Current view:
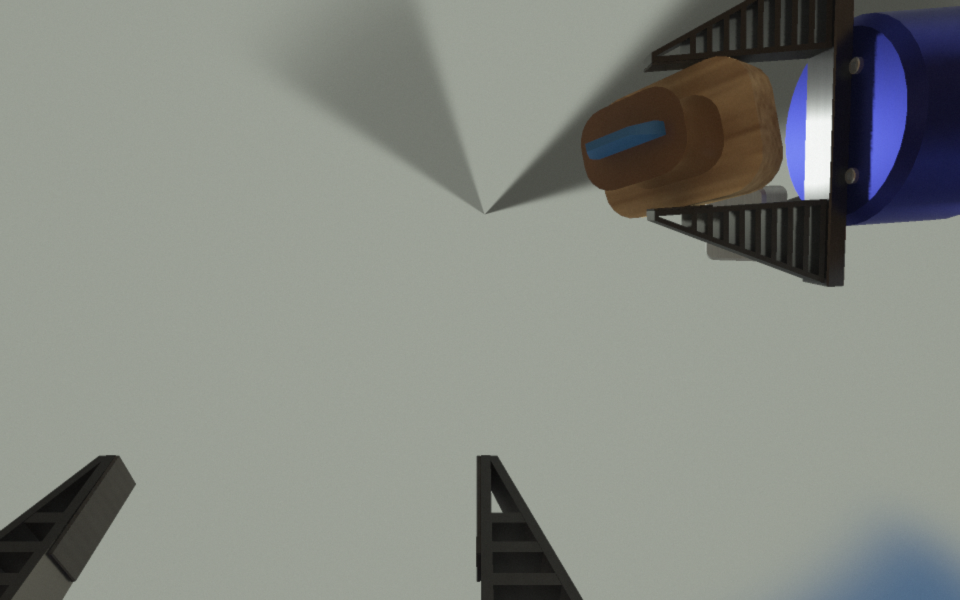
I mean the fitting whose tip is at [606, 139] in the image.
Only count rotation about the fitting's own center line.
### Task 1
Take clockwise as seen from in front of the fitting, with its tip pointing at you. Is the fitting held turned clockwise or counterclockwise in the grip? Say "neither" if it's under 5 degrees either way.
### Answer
counterclockwise
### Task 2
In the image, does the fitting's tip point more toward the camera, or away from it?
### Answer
toward
